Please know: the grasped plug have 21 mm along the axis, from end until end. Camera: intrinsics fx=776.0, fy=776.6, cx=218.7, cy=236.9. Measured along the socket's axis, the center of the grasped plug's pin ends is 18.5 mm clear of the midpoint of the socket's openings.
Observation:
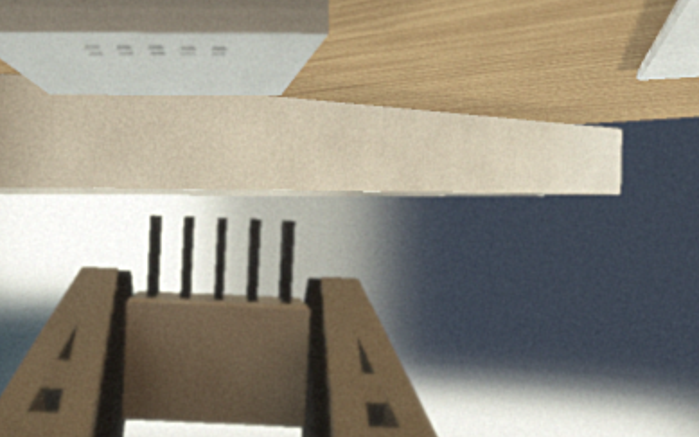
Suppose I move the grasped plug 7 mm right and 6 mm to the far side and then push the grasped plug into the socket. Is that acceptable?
Not yet. That move goes the wrong way. Swing the grasped plug's rear end 3 degrees right, pivoting on its leading end. Shift the grasped plug 7 mm left and 6 mm to the far side. Then push it straight in.
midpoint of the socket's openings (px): (155, 51)
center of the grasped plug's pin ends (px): (222, 217)
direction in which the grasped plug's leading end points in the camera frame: [0.04, -1.00, -0.04]
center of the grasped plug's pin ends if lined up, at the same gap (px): (156, 216)
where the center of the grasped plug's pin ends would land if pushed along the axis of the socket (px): (222, 41)
